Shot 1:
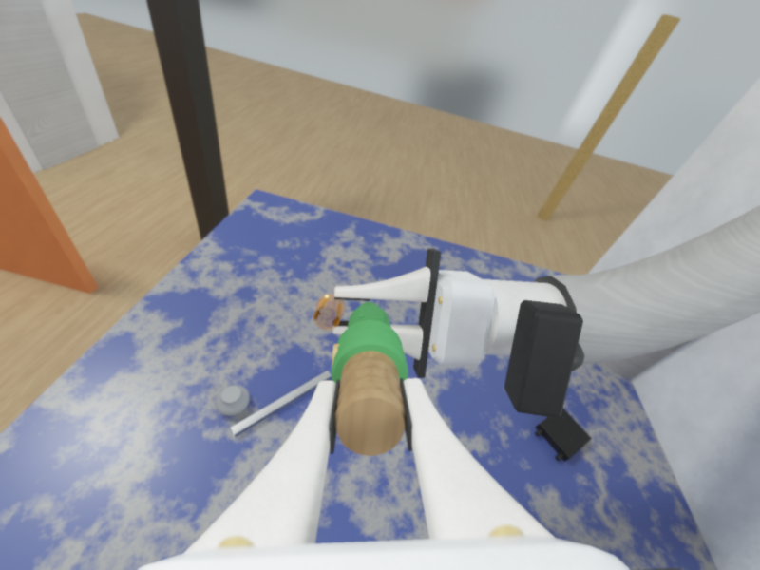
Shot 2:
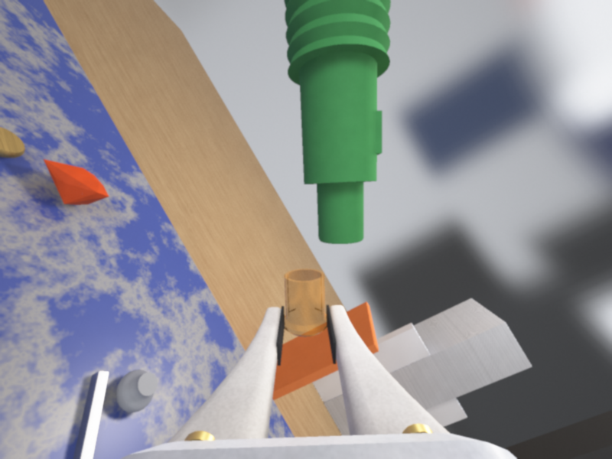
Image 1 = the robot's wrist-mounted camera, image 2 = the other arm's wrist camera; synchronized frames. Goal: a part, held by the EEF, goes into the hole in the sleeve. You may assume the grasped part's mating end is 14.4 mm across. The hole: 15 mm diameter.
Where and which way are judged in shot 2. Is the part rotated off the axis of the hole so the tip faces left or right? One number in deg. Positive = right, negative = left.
+1

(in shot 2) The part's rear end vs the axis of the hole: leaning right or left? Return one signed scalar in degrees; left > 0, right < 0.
+1

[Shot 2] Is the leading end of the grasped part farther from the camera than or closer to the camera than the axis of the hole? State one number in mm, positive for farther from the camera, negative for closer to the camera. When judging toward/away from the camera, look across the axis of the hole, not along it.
-25.6

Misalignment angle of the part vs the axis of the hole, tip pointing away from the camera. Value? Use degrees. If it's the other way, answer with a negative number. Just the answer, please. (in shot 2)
0
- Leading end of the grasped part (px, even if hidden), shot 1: (369, 313)
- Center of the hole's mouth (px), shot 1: (327, 317)
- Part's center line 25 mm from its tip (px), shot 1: (369, 329)
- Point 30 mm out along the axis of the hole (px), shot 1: (320, 335)
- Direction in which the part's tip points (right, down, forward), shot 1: [-0.03, -0.25, 0.97]
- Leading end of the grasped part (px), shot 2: (340, 239)
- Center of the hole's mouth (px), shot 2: (304, 274)
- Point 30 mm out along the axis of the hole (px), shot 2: (302, 205)
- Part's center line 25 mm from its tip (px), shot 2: (339, 159)
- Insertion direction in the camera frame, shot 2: [0.03, 0.99, 0.16]
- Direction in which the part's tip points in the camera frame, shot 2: [0.04, 0.99, 0.16]
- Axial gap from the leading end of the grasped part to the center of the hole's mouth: 20.6 mm
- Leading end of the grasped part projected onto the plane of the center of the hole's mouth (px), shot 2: (341, 300)
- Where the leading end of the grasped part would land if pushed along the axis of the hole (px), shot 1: (368, 303)

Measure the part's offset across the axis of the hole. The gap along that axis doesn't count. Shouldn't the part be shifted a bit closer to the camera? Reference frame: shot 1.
No

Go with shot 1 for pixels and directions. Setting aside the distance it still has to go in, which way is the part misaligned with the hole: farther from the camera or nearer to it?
Nearer
